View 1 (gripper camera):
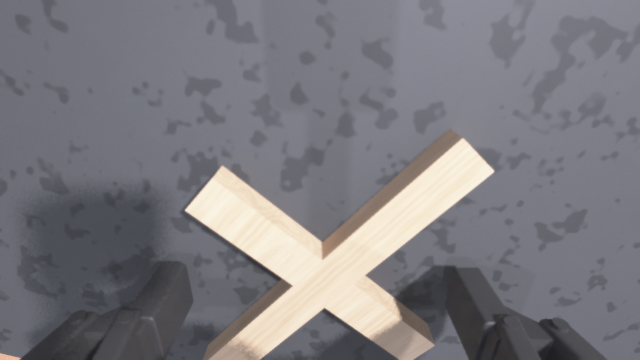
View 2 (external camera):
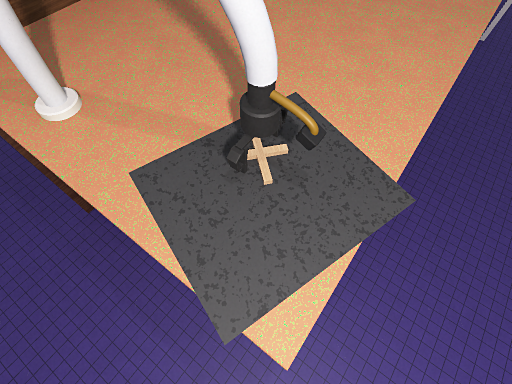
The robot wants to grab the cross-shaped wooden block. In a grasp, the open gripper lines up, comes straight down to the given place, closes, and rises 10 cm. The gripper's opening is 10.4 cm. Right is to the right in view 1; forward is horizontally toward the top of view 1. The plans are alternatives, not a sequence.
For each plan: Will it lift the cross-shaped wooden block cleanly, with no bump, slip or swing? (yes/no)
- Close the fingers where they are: yes
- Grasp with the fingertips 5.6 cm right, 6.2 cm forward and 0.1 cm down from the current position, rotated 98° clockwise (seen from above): no
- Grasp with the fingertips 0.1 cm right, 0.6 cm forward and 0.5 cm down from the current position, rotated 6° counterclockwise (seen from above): yes
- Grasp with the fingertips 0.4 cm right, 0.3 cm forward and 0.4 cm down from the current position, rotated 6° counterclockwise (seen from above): yes
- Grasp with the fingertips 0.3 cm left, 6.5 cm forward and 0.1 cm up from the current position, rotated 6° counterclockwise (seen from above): no
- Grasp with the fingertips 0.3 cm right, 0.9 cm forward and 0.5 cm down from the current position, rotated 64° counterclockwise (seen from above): no
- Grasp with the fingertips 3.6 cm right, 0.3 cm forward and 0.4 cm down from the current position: no
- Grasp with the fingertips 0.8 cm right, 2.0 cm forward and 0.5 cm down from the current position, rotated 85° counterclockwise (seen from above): yes
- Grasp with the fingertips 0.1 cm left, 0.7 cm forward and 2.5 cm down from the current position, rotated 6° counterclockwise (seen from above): no
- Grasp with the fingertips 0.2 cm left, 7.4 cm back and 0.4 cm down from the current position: no
